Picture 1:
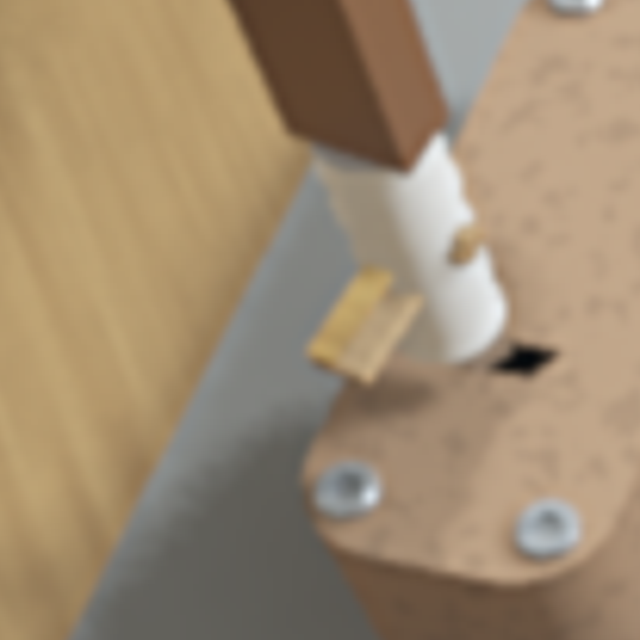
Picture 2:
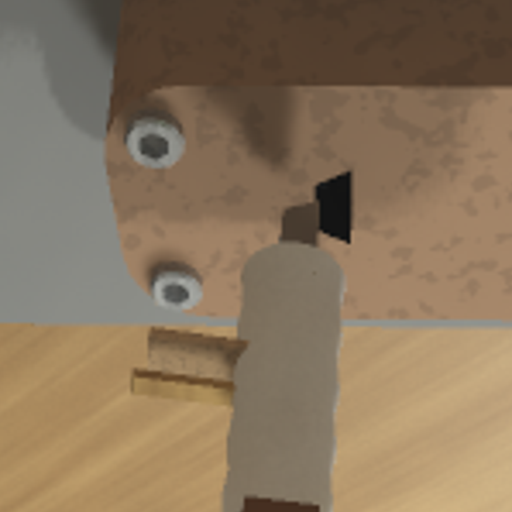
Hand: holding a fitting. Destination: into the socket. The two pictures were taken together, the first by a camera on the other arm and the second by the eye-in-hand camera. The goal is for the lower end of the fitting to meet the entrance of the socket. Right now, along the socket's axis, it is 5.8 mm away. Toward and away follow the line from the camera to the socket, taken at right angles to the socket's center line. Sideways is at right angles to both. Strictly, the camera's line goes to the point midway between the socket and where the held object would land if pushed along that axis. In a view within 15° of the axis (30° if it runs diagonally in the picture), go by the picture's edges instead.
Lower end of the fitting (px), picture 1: [458, 351]
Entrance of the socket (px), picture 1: [509, 357]
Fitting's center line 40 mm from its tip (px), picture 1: [357, 95]
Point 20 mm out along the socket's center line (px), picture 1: [461, 237]
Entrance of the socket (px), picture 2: [333, 208]
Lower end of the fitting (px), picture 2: [297, 231]
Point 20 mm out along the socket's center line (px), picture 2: [329, 358]
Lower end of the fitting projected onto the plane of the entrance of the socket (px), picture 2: [298, 189]
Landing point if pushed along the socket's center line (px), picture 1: [472, 384]
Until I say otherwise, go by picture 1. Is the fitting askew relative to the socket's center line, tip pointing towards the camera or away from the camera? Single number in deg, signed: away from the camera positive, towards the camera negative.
3
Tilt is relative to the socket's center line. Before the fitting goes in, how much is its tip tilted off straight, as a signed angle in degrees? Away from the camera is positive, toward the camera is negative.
+3°
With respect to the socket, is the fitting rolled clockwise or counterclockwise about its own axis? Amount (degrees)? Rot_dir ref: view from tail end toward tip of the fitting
Clockwise, 9°
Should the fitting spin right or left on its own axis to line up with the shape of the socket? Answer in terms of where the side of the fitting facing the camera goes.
Right
